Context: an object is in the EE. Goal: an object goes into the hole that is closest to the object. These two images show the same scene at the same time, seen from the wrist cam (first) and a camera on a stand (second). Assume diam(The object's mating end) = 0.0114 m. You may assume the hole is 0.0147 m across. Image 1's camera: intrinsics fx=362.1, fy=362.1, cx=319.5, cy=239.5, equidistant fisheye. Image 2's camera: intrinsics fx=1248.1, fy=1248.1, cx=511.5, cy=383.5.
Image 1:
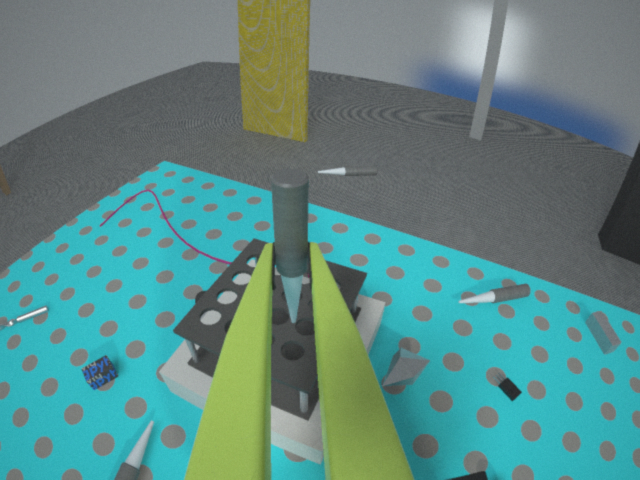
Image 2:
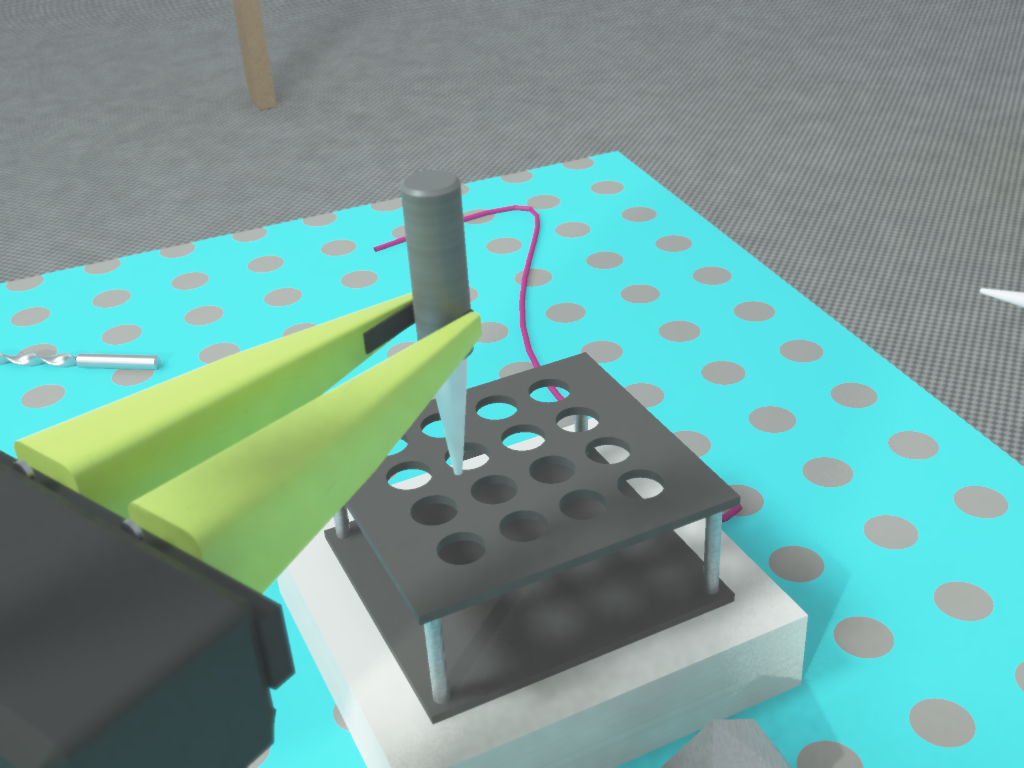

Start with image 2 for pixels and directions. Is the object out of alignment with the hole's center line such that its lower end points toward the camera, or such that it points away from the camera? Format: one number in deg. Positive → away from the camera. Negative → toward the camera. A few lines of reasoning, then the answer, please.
If it were straight, the object would be seen about 53° from end-on
It's seen about 53° from end-on
Its top leans 53 - 53 = 0°
=> 0

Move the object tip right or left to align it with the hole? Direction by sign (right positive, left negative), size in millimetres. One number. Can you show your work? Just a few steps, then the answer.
Lower end at (458, 472), hole at (461, 548)
Gap along the axis ≈ 27.9 mm
Pushed straight in, it lands at (465, 548)
Its miss has a component of 4.1 px right
Scale that way ≈ 3.44 px/mm
Offset = 4.1 / 3.44 = 1.2 mm
=> -1.2

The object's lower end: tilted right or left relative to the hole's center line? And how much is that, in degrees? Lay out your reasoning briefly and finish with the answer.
Lower end at (458, 472)
50 mm back along its center line: (443, 317)
If it were straight, that would be at (443, 317)
The difference has a component of 0.1 px left
At about 3.9 px/mm, that's 0.1 / 3.9 = 0.0 mm
Its top leans asin(0.0 / 50) = 0° that way
=> 0°

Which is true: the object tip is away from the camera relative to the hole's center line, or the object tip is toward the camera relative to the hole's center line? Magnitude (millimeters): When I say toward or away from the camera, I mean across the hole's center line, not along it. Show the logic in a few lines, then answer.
Image 2: lower end at (458, 472), hole at (461, 548)
Image 1: lower end at (293, 321), hole at (292, 350)
Let g be the gap along the axis, d the offset away from image 2's camera, and s the offset to the right in image 2
s ≈ 1.2 mm
In image 2 it looks 20.9 mm out along the axis: 0.76 g + 0.65 d = 20.9
In image 1 it looks 1.2 mm across the axis (right is positive): -0.66 d + 0.75 s = 1.2
Solving: g = 27.9 mm, d = -0.5 mm
=> 0.5 mm toward
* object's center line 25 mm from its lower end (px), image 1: (292, 289)
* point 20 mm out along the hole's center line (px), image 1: (291, 330)
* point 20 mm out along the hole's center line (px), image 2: (456, 494)
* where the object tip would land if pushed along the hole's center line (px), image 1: (294, 349)

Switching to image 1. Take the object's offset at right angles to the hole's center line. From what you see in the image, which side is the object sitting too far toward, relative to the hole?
The right

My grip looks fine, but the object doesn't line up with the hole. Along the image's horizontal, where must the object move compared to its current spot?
To the left of it.
